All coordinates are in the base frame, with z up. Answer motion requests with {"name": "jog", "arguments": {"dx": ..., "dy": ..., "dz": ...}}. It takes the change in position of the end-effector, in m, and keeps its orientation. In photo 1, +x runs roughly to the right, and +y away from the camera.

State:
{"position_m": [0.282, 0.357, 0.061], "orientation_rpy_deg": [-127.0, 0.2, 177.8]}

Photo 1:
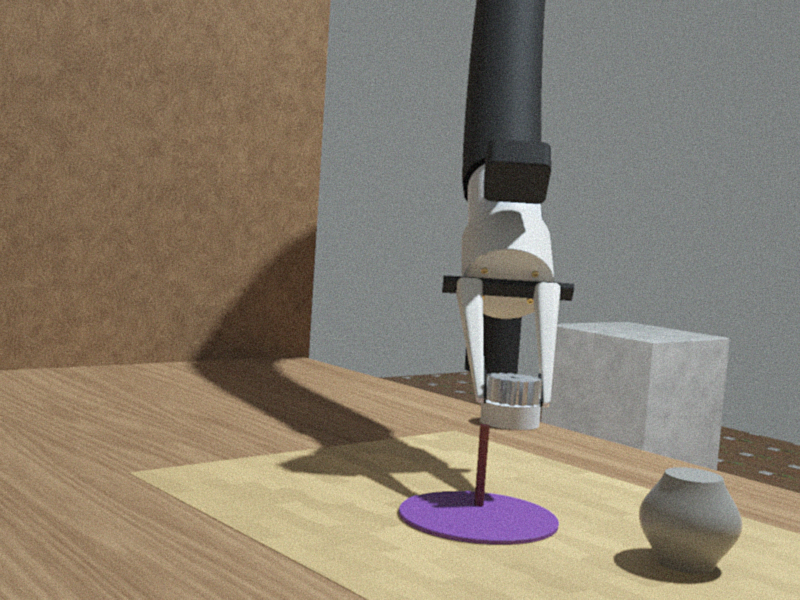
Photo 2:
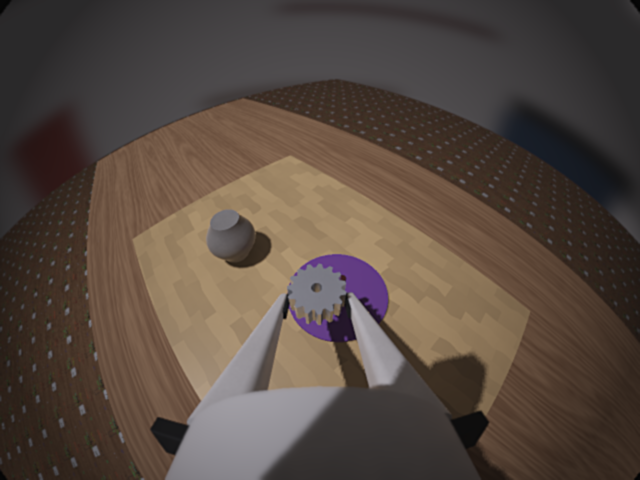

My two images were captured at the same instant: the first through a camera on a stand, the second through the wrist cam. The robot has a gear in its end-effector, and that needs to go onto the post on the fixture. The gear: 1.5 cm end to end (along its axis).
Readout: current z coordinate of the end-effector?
0.061 m
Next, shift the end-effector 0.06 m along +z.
{"name": "jog", "arguments": {"dx": 0.000, "dy": 0.000, "dz": 0.060}}
